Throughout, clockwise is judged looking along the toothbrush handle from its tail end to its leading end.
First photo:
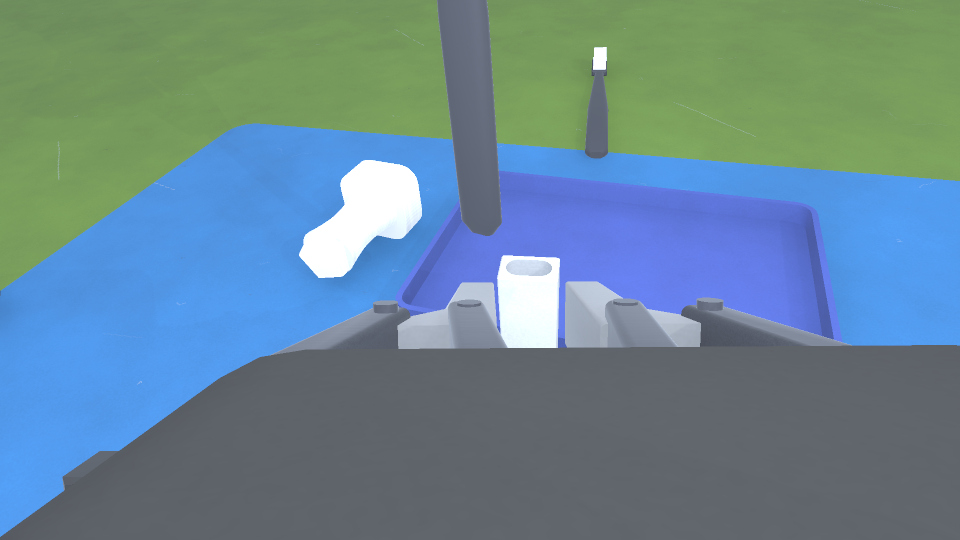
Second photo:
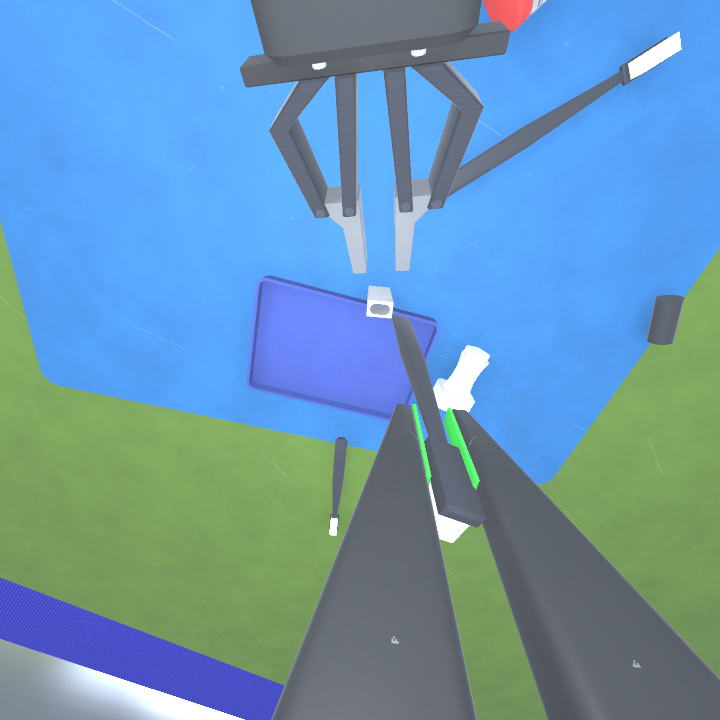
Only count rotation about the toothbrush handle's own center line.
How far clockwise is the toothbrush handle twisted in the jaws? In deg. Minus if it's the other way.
20
